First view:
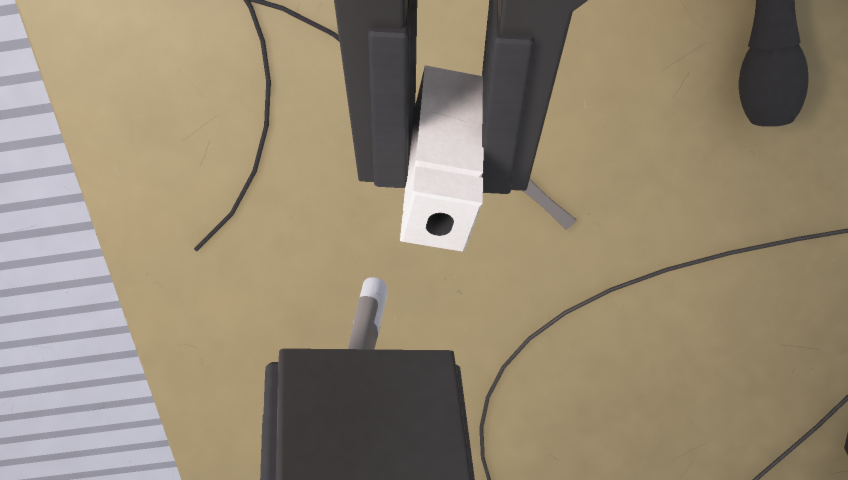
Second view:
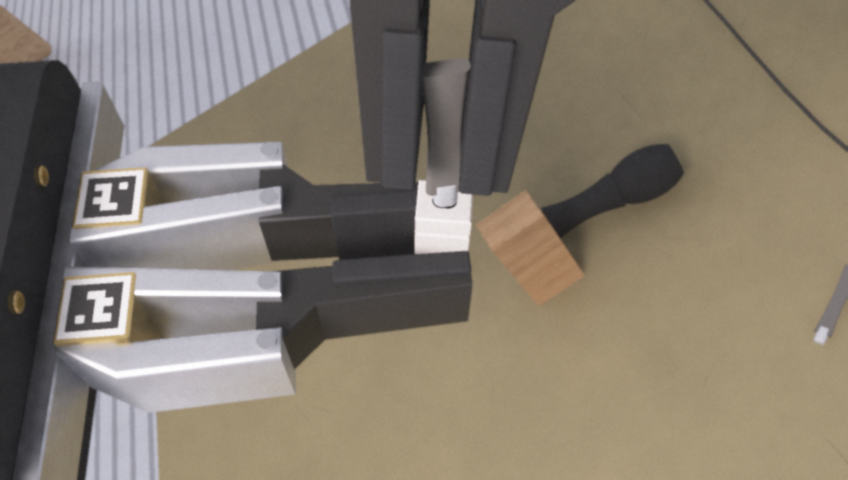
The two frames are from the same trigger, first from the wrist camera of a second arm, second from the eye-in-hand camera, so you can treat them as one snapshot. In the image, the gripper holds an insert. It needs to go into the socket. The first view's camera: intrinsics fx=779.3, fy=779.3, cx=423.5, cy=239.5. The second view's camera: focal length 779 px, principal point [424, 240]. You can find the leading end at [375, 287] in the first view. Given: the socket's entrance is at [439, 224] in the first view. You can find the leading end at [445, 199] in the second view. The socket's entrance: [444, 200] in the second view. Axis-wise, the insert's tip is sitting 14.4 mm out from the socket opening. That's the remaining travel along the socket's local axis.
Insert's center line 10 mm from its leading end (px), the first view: [362, 341]
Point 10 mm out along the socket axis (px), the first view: [436, 273]
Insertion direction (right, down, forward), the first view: [0.06, -0.78, 0.63]
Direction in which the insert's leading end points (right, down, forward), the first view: [0.14, -0.73, 0.66]
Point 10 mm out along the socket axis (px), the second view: [446, 175]
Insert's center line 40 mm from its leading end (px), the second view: [444, 84]
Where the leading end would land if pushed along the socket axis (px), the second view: [443, 234]
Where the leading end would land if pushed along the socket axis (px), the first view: [384, 216]

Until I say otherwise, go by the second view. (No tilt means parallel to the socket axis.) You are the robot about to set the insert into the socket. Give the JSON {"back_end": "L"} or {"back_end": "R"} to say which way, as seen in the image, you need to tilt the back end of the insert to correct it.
{"back_end": "R"}

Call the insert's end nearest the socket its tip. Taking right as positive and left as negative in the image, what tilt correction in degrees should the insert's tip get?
-2.1°

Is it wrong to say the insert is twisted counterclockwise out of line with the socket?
No

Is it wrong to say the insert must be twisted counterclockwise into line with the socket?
Yes

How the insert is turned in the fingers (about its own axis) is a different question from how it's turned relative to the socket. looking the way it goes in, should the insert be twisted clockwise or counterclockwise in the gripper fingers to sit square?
clockwise

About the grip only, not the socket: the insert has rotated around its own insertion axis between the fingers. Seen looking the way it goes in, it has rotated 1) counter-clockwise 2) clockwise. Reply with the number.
1

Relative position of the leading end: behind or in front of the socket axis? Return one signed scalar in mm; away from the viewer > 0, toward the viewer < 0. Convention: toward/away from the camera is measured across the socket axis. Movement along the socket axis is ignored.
-9

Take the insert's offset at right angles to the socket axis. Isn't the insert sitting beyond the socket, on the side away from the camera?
No

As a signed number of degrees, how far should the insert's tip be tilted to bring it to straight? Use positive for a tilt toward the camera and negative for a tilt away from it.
+5.4°

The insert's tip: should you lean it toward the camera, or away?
toward

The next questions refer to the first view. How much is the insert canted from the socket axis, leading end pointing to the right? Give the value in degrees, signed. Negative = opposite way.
5.1

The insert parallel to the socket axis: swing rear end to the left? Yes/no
No

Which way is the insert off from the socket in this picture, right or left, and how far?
Left, 9 mm

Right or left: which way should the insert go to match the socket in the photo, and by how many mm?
Right, 9 mm
